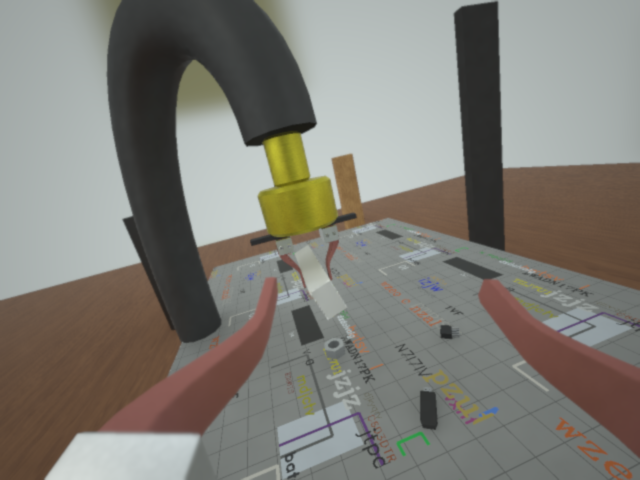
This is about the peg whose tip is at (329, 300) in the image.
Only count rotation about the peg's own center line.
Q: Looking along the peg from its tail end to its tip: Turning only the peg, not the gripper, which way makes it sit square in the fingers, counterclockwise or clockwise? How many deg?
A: 18° counterclockwise

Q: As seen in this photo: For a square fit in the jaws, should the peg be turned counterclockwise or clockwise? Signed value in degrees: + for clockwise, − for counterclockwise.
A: +18

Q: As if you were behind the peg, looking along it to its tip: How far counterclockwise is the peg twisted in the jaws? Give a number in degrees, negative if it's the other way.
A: -18

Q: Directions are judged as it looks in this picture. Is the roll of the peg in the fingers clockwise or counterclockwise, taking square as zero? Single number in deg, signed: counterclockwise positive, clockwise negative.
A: +18
